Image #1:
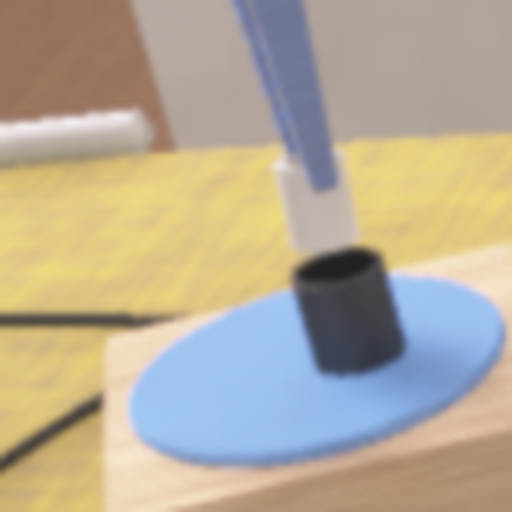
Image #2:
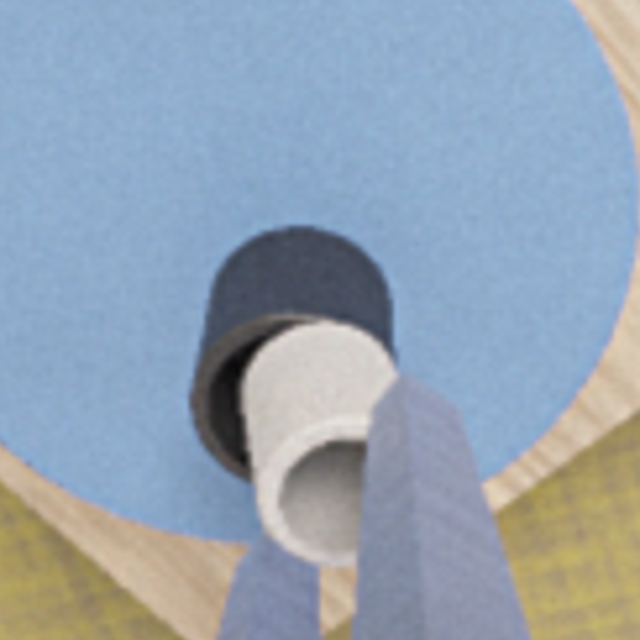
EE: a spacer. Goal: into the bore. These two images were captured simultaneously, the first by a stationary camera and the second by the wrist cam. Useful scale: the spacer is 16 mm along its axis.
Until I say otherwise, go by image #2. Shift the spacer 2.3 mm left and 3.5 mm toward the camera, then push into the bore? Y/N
No. That move goes the wrong way. Tilt the spacer's tail end 7.8° left and 2.6° away from the camera, pivoting on its leading end. Shift the spacer 2.3 mm left and 3.5 mm away from the camera. Then push it straight in.
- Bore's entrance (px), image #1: (336, 266)
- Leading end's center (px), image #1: (325, 242)
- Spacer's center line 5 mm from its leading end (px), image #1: (320, 216)
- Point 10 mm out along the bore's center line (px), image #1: (322, 217)
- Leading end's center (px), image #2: (320, 393)
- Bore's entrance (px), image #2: (292, 408)
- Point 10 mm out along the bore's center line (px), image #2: (287, 472)
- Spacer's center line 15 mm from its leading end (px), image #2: (343, 488)
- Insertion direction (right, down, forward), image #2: [0.02, -0.44, 0.90]
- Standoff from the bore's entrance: 3.4 mm
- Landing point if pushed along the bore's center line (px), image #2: (321, 373)
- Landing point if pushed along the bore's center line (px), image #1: (330, 258)

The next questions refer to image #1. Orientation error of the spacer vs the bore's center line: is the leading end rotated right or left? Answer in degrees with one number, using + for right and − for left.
-4.1
